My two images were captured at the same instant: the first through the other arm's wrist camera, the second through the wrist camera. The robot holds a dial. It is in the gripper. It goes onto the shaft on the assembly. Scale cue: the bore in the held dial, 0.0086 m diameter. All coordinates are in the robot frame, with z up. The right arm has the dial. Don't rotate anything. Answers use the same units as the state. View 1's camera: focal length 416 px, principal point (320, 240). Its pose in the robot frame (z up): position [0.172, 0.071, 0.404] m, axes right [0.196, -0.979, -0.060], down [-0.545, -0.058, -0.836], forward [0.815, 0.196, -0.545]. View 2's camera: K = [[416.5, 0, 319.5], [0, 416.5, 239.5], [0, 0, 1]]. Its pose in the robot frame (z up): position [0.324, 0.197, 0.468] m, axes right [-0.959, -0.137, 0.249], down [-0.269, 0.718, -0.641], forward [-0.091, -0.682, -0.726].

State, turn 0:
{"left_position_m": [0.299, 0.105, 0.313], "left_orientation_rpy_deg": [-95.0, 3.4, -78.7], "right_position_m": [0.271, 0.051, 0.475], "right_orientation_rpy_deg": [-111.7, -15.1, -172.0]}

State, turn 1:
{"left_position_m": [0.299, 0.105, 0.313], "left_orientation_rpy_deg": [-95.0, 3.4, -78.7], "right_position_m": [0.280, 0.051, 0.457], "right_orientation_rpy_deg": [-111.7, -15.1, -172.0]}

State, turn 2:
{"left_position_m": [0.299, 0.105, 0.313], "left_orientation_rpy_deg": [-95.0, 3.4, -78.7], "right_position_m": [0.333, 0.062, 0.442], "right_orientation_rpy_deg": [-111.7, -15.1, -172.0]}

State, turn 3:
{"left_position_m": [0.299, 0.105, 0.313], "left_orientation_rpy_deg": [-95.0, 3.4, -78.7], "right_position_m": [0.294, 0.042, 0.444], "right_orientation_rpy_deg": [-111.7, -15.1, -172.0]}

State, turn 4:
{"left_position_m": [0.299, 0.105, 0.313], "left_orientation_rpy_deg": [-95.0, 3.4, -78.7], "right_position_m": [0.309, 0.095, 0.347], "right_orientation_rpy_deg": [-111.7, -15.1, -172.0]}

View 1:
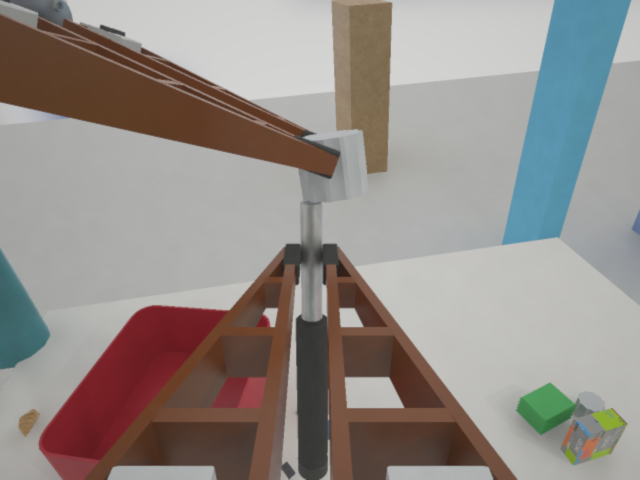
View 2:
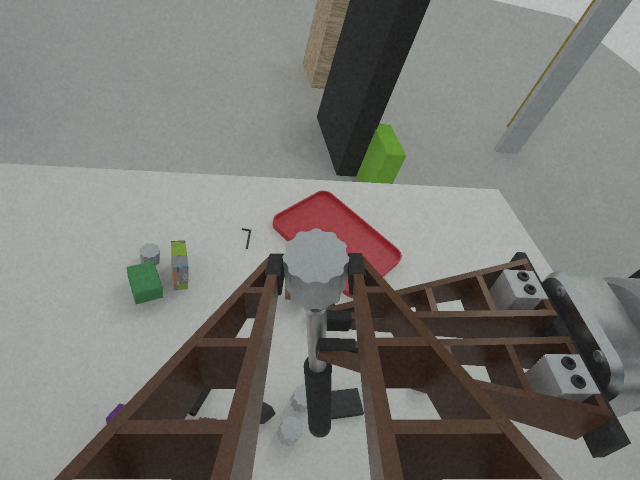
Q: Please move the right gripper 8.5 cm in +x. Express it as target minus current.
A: [0.085, 0.000, 0.000]
